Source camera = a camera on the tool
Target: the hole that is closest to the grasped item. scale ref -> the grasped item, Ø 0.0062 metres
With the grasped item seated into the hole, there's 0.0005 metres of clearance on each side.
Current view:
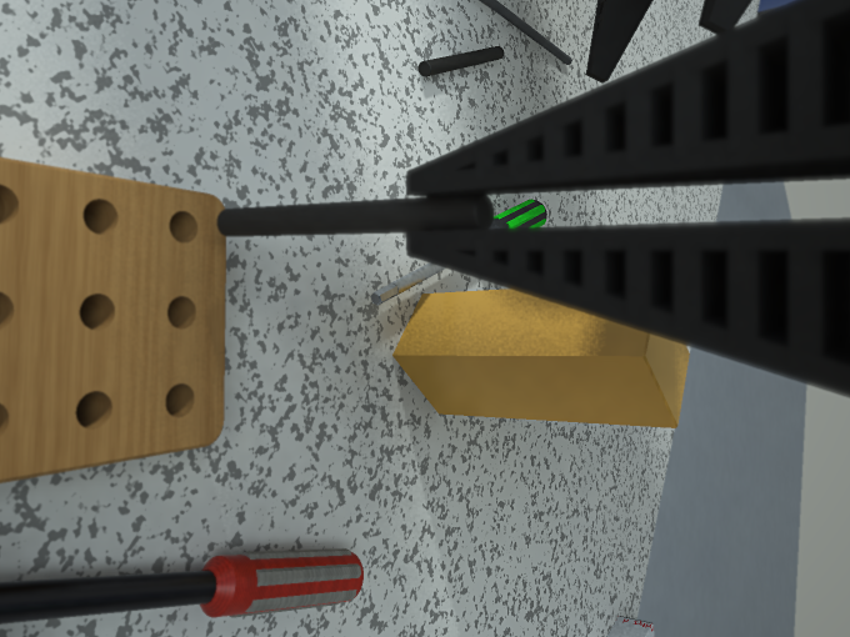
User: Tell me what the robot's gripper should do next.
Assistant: Swing the grasped item's back end 4 degrees up in the image, pivoting on its tip. Move the grasped item 0.6 mm up in the image and 3.0 mm closer to the camera. Then guide it straight in.
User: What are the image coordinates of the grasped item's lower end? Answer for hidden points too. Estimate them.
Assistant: (227, 222)
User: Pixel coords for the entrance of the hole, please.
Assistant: (183, 227)
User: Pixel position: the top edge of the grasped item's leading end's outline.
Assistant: (225, 208)
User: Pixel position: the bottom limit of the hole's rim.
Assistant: (186, 242)
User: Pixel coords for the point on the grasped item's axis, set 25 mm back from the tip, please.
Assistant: (309, 219)
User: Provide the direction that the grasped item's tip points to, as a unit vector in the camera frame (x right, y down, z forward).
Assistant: [-0.83, 0.00, 0.56]
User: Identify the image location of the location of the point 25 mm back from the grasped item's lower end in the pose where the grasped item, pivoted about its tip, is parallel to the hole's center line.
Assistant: (310, 209)
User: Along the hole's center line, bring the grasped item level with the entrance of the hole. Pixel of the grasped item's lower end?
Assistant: (195, 227)
